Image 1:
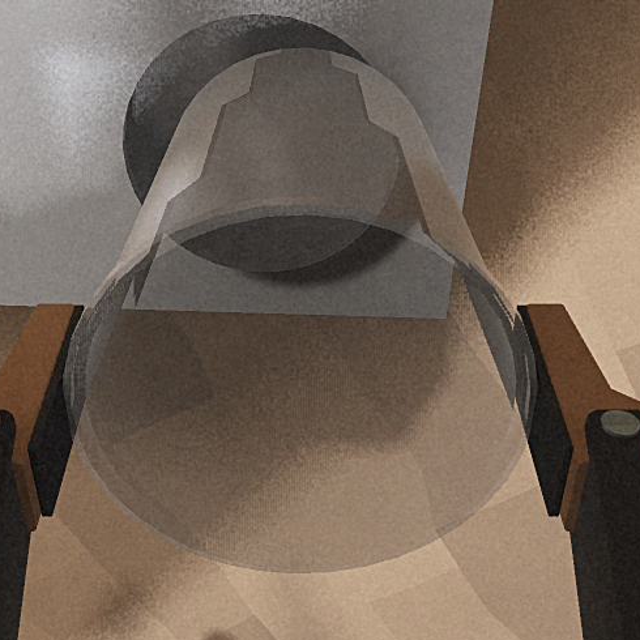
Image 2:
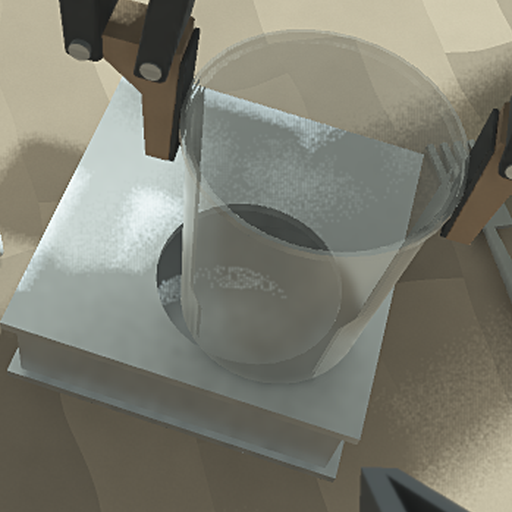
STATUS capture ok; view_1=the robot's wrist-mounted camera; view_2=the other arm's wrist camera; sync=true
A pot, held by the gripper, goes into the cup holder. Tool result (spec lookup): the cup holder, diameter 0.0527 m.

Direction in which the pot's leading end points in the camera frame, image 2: [-0.11, 0.55, 0.83]
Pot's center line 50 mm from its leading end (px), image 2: (306, 193)
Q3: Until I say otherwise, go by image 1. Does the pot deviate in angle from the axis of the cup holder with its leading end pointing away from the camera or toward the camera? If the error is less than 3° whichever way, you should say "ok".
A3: ok
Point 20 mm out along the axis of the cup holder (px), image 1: (258, 202)
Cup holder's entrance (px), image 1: (261, 153)
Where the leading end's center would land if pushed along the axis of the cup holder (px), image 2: (271, 300)
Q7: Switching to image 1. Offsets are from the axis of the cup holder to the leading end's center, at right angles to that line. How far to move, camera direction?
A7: 4.5 mm toward the camera.
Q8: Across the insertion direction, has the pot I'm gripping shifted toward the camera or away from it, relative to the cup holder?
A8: It has shifted away from the camera.
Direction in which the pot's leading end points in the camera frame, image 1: [0.00, -0.59, 0.81]
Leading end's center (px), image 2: (271, 300)
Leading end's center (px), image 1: (300, 177)
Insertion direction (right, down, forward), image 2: [-0.11, 0.55, 0.83]
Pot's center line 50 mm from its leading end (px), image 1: (300, 323)
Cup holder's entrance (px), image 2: (249, 279)
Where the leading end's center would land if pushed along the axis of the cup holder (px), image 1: (300, 176)
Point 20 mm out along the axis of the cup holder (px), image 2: (261, 240)
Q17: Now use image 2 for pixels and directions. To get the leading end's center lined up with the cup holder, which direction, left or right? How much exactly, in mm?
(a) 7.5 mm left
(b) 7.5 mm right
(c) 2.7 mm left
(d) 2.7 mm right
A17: a
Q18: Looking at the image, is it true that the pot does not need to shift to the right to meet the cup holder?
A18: Yes
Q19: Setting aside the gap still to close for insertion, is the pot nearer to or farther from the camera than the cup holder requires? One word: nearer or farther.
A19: nearer
